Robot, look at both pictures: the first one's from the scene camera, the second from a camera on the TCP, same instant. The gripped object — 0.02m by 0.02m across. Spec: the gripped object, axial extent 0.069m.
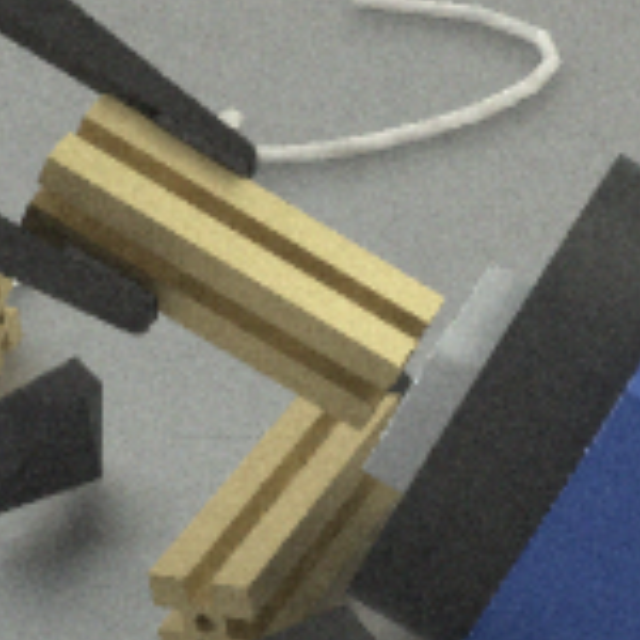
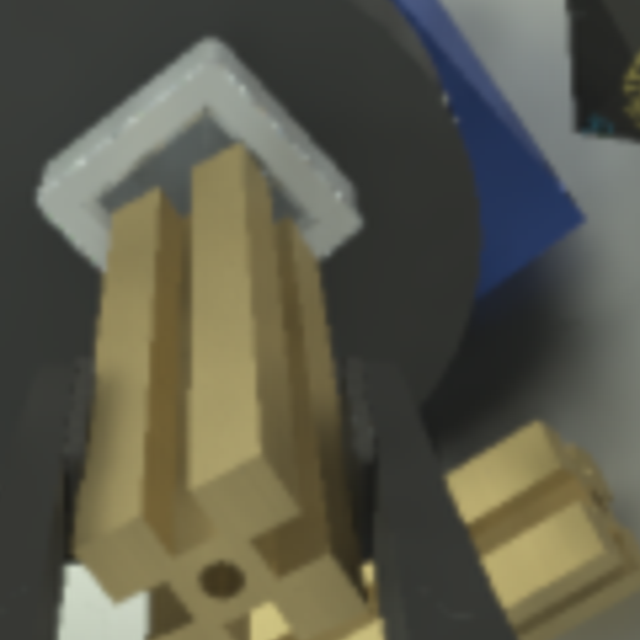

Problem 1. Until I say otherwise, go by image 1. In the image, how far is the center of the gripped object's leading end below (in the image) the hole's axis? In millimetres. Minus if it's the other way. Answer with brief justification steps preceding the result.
Tip at (403, 365), hole at (428, 364)
Gap along the axis ≈ 3.7 mm
Pushed straight in, it lands at (421, 376)
Its miss has a component of 13.4 px down in the image
Scale that way ≈ 5.6 px/mm
Offset = 13.4 / 5.6 = 2.4 mm
Answer: +2.4

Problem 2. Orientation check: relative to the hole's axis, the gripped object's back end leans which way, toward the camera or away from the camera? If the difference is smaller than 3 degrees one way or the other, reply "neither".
neither

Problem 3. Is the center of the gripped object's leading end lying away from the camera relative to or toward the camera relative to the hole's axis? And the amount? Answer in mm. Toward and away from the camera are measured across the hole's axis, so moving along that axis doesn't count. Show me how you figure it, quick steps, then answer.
Image 1: tip at (403, 365), hole at (428, 364)
Image 2: tip at (215, 235), hole at (199, 213)
Let g be the gap along the axis, d the offset away from image 1's camera, and s the offset downward in image 1
s ≈ 2.4 mm
In image 1 it looks 3.6 mm out along the axis: 1.0 g - 0.03 d = 3.6
In image 2 it looks 2.9 mm out along the axis: 0.45 g + 0.88 d + 0.17 s = 2.9
Solving: g = 3.6 mm, d = 1.0 mm
Answer: Away, 1.0 mm

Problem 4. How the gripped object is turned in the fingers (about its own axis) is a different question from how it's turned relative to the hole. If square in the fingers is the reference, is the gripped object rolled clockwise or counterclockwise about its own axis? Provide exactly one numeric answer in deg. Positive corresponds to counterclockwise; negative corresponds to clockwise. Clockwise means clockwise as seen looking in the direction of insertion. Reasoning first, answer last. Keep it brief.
Across its tip, its midline runs from (380, 400) to (425, 331)
Square in the fingers, that would run from (373, 412) to (432, 319)
So it's rolled about 31° counterclockwise
Answer: +31

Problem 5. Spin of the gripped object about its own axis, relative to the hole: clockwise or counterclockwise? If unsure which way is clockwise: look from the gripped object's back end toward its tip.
Clockwise

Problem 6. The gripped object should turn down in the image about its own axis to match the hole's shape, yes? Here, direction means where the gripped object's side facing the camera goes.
No

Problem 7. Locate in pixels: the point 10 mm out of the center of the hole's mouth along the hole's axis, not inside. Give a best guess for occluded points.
(379, 335)

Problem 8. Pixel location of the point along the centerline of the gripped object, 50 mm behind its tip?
(158, 218)

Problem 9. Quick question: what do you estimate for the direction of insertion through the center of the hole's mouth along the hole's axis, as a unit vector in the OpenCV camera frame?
[0.84, 0.53, 0.12]

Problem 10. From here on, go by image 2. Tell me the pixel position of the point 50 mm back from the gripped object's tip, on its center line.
(219, 455)

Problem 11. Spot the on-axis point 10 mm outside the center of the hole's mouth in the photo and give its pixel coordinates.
(199, 247)

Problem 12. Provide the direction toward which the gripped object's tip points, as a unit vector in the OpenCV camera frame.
[-0.01, -0.35, 0.94]

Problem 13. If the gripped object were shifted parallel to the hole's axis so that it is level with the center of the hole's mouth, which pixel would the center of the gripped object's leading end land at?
(215, 222)
